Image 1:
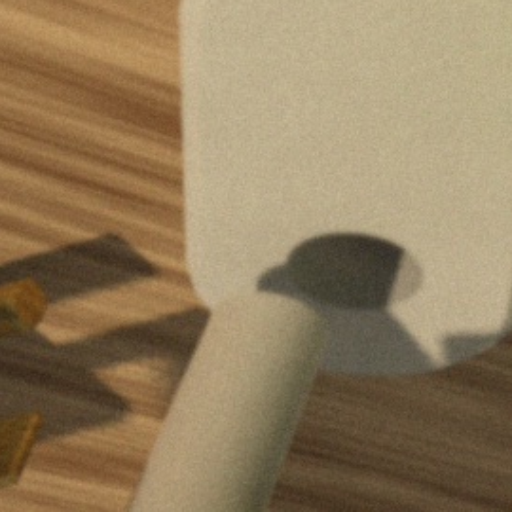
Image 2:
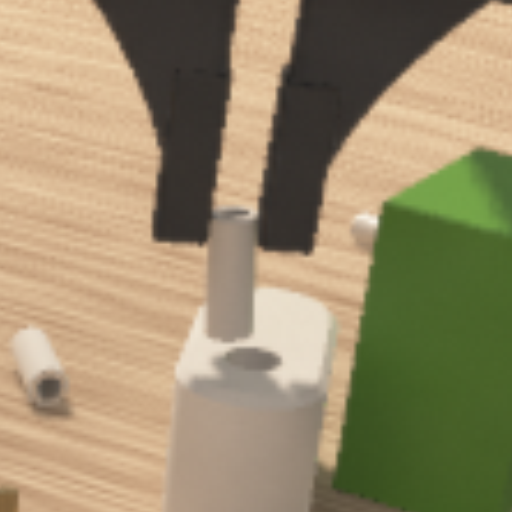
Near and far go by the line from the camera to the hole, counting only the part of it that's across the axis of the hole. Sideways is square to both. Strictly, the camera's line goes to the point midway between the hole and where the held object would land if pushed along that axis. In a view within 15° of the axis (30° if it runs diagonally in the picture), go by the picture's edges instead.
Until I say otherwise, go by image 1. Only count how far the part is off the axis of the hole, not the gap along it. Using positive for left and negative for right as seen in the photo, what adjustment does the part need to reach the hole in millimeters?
-4.6 mm
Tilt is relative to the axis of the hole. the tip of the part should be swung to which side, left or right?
left
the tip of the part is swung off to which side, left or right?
right
